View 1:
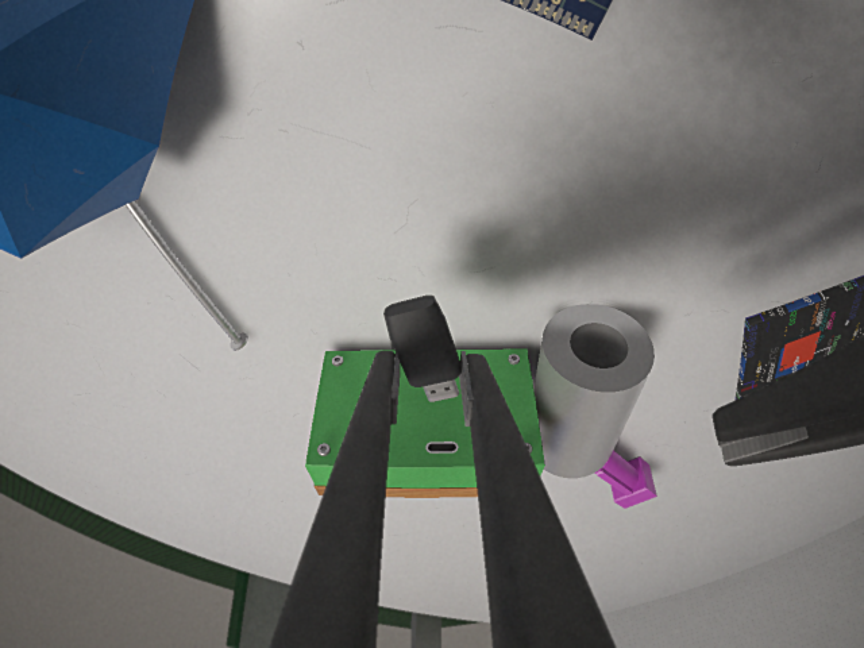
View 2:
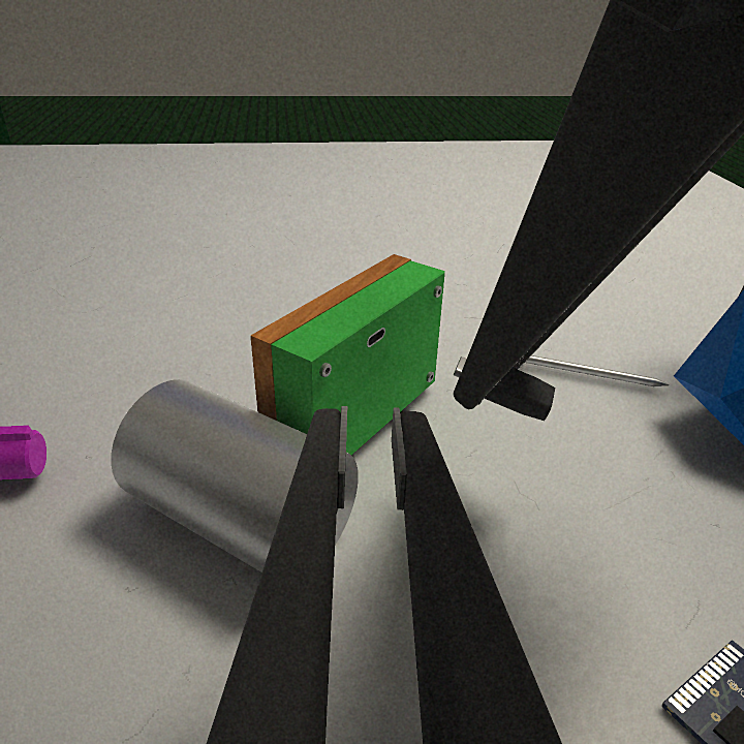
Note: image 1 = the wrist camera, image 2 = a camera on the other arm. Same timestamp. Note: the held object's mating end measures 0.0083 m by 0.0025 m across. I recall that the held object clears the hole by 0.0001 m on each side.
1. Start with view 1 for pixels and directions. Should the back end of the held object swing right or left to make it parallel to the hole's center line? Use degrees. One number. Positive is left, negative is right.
-16

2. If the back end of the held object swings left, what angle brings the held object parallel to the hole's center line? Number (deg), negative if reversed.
-16

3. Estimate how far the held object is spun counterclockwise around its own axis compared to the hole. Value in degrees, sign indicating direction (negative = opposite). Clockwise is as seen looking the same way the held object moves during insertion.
0

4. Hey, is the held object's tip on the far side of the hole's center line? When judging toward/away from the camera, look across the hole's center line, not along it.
no

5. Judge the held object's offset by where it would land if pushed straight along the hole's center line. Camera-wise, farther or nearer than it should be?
Nearer

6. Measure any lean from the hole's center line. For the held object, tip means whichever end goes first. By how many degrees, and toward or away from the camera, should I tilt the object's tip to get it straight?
14 degrees, away from the camera.
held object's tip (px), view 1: x=443, y=396
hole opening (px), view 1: x=442, y=447
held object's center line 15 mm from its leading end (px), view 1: x=426, y=350
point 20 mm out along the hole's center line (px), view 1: x=442, y=411
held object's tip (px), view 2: x=456, y=365
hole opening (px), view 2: x=376, y=337
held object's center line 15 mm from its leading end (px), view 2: x=506, y=386
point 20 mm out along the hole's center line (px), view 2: x=432, y=358
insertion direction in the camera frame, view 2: [-0.82, -0.34, 0.47]
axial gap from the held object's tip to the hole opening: 28 mm
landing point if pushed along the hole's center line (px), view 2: x=375, y=334
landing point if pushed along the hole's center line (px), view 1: x=443, y=450
